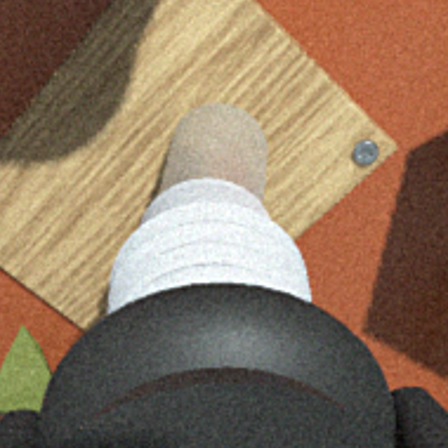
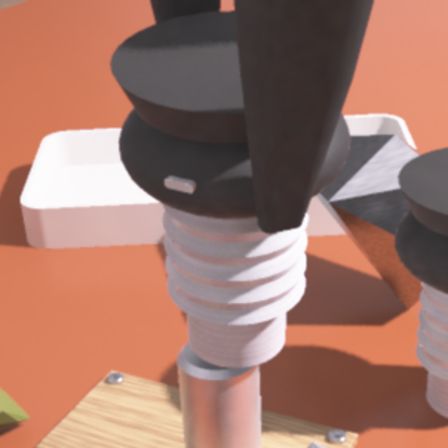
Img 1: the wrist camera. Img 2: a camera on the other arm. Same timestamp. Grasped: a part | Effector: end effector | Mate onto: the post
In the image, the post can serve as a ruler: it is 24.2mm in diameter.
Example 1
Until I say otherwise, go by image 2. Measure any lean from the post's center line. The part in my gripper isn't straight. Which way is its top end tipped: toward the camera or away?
Toward the camera.
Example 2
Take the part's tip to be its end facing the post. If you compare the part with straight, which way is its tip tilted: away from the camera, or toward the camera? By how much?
Away from the camera, 6 degrees
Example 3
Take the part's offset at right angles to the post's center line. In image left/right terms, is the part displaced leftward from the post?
No
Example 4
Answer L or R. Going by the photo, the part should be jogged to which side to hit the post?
L
